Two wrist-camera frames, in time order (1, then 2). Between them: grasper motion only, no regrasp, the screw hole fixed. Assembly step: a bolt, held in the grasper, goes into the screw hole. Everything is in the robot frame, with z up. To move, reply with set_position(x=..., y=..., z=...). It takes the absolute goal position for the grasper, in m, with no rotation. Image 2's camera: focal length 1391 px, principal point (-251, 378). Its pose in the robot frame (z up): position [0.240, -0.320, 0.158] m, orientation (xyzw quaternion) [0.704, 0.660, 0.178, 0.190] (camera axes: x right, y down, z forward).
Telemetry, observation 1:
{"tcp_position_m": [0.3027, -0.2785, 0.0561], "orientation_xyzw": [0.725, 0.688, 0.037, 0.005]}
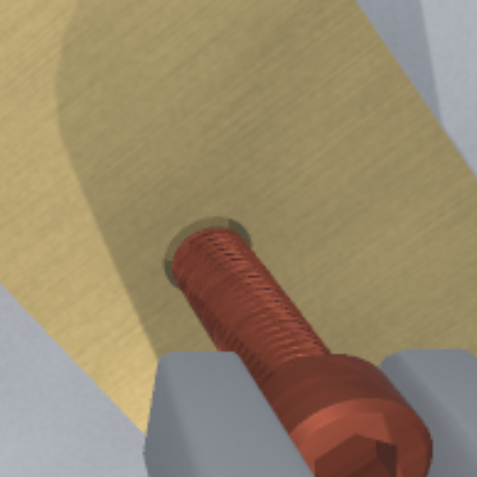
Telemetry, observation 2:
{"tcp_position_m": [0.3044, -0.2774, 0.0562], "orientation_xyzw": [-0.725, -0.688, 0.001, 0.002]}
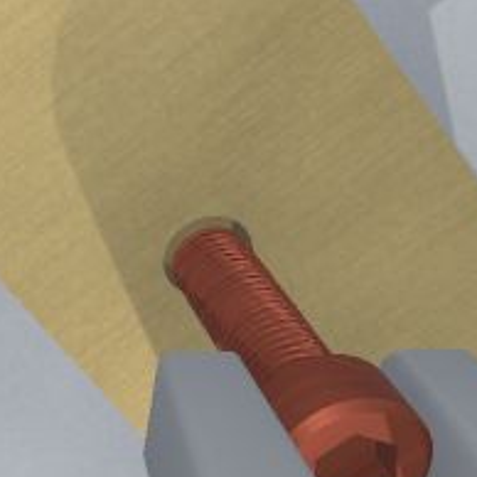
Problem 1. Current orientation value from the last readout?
[-0.725, -0.688, 0.001, 0.002]
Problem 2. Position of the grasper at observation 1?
[0.3027, -0.2785, 0.0561]
